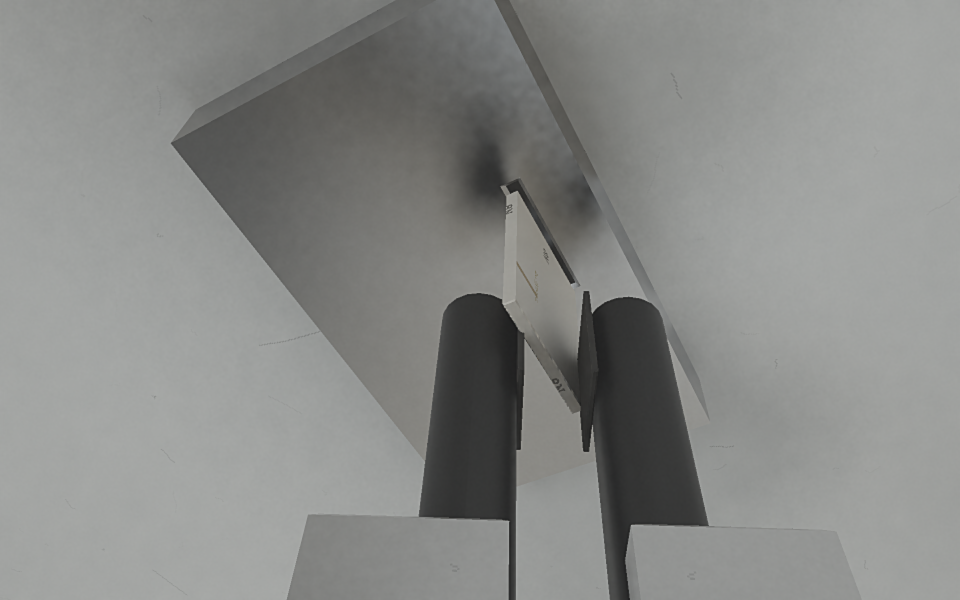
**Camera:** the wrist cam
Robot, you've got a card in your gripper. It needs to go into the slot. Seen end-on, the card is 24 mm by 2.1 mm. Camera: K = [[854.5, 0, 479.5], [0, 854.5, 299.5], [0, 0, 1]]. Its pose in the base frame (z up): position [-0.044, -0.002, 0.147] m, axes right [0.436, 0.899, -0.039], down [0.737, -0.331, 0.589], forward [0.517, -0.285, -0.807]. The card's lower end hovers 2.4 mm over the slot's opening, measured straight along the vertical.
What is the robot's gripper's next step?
It's lined up and straight, so guide it straight in.

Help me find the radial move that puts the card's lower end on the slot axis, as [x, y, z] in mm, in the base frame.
[0.0, 0.0, 0.0]

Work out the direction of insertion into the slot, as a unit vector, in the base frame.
[0.00, 0.00, -1.00]

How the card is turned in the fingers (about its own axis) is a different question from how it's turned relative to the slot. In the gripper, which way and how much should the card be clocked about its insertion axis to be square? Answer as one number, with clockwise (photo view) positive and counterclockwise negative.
28°

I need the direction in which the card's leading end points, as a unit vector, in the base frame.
[0.00, 0.00, -1.00]

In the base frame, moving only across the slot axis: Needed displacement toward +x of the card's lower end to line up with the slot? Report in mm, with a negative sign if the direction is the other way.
0
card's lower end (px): [542, 245]
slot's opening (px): [542, 238]
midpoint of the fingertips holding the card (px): [550, 330]
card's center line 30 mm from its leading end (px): [545, 351]
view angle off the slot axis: 32°
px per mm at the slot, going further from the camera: 4.7
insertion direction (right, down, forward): [0.04, -0.59, 0.81]
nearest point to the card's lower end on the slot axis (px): [542, 245]
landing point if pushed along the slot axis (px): [541, 238]
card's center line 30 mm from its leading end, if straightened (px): [545, 351]
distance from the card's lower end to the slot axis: 0 mm
